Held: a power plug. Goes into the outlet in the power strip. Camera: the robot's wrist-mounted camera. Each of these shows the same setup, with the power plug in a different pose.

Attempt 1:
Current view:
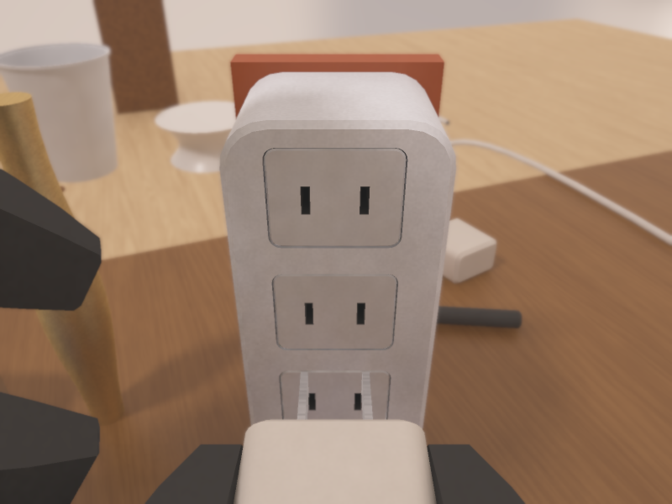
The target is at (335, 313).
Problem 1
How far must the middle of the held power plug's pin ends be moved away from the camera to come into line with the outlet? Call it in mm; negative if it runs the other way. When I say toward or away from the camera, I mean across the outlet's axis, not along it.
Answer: 0.0
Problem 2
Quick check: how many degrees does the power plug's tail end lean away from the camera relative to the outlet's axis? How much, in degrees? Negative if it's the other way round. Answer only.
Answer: 0.0
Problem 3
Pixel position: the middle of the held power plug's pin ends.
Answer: (335, 381)
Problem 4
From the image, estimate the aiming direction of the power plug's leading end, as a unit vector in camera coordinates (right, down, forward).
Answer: [0.00, -0.53, 0.85]

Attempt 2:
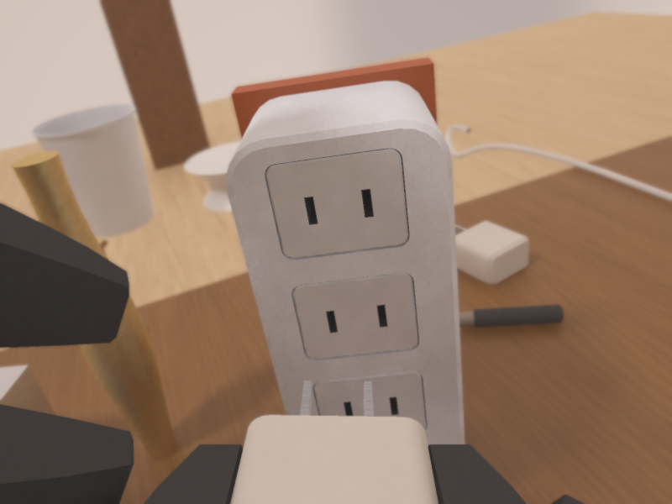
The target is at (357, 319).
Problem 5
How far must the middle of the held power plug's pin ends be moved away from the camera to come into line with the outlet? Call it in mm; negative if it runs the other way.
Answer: -1.2
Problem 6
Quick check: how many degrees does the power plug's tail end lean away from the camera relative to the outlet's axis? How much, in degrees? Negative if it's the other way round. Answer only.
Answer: -5.1
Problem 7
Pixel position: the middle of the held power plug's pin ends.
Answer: (337, 391)
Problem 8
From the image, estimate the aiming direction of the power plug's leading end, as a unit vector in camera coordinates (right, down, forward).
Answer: [0.02, -0.41, 0.91]

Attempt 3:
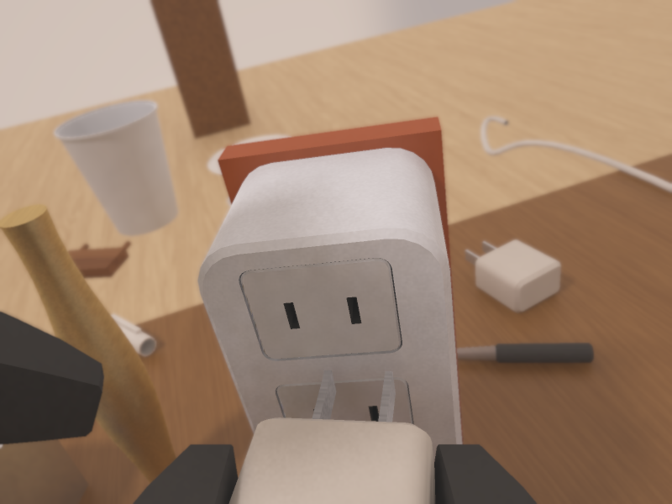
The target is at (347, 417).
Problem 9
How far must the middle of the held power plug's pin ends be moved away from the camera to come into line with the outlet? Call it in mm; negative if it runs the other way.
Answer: 15.7
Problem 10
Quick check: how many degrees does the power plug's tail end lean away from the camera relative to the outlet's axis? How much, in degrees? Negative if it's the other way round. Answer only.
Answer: 1.2
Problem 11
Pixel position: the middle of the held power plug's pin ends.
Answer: (360, 380)
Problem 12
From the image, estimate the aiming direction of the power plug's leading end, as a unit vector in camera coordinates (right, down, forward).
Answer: [0.18, -0.55, 0.82]

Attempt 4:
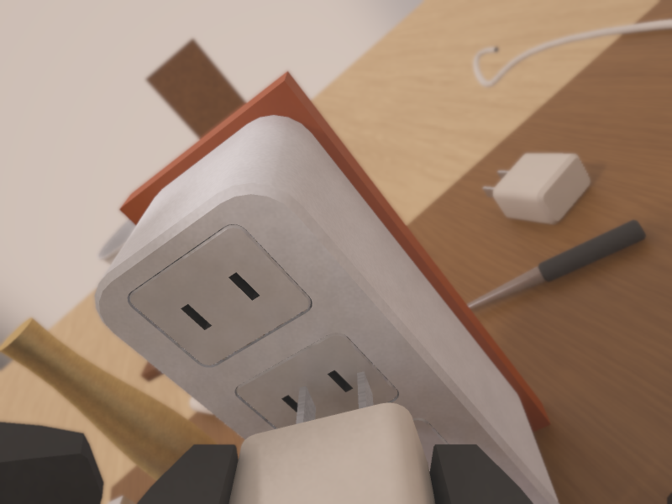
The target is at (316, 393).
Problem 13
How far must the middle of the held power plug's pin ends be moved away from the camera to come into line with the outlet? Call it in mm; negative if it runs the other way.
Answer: 3.7
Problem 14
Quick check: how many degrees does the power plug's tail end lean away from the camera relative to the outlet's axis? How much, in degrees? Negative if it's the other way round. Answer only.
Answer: -5.9
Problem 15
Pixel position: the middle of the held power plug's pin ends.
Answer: (336, 389)
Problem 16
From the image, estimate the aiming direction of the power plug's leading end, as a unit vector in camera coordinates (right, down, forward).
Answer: [0.01, -0.44, 0.90]

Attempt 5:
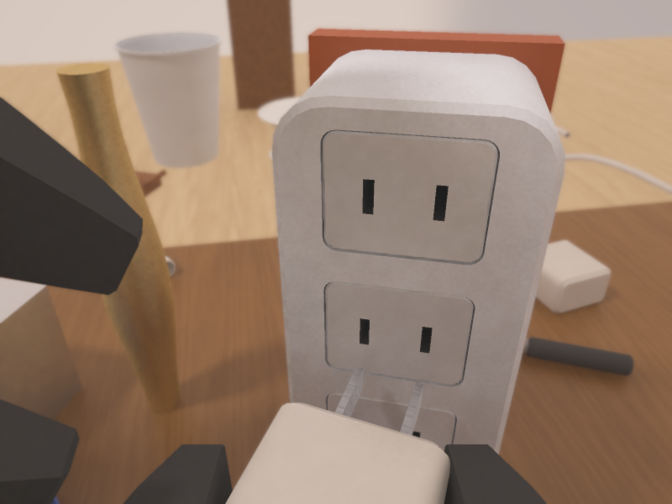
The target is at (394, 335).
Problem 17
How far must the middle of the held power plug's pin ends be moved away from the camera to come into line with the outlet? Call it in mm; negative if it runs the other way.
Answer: -9.1
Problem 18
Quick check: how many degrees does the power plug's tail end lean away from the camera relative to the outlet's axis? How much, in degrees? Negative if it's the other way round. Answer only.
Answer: 2.5
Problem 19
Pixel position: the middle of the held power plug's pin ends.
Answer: (389, 384)
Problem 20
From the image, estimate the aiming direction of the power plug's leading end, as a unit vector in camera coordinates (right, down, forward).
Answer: [0.35, -0.52, 0.78]

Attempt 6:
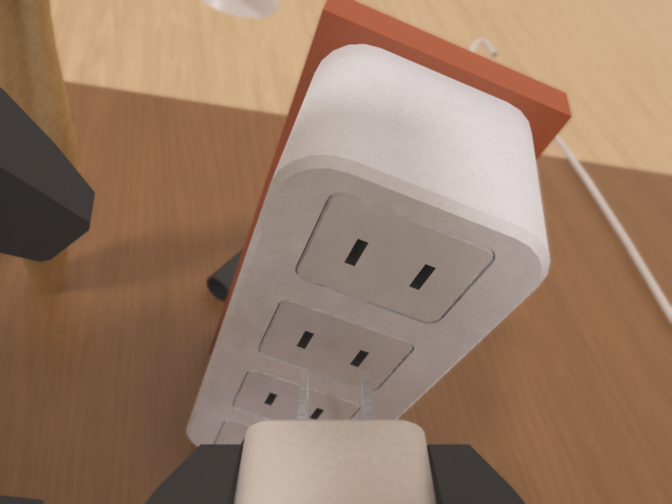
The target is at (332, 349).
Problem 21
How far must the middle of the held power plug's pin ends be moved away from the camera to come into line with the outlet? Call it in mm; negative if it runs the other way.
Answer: -0.8
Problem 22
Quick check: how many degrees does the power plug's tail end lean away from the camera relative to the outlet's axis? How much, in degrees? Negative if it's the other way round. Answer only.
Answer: -15.1
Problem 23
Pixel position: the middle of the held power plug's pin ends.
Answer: (335, 381)
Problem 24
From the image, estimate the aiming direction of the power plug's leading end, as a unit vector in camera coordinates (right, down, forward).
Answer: [0.00, -0.53, 0.85]

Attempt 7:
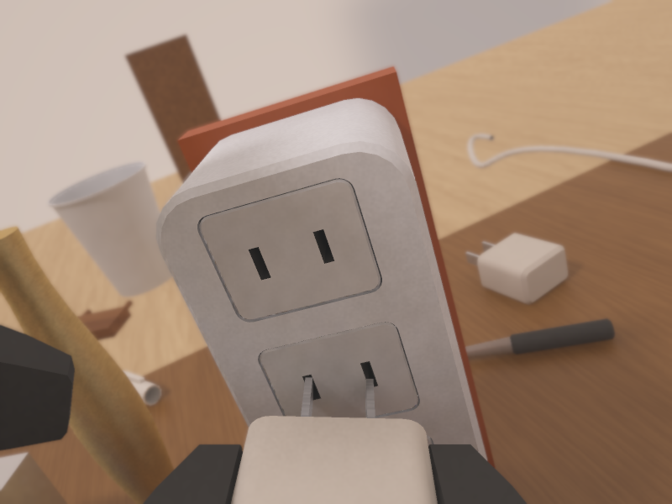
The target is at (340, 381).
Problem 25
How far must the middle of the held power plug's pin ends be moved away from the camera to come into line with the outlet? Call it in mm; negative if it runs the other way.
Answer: -1.9
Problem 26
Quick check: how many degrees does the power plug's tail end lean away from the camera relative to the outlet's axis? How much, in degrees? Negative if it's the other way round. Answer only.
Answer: 0.0
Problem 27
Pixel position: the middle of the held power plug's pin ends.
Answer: (339, 388)
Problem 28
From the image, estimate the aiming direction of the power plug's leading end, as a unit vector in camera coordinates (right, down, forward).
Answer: [0.03, -0.45, 0.89]

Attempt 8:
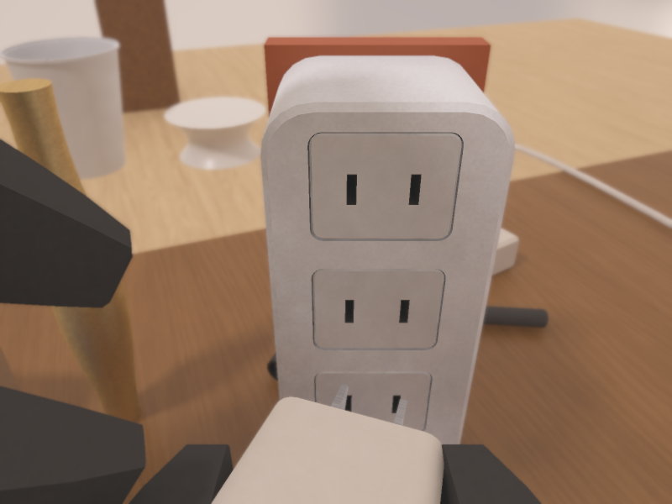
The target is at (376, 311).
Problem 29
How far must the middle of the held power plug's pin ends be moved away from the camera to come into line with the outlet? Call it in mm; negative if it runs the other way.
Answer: -10.4
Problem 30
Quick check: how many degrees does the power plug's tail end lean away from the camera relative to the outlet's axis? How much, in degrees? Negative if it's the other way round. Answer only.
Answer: -16.6
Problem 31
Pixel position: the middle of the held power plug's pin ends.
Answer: (372, 403)
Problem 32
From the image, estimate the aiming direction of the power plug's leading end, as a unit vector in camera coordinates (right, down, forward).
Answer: [0.26, -0.28, 0.92]
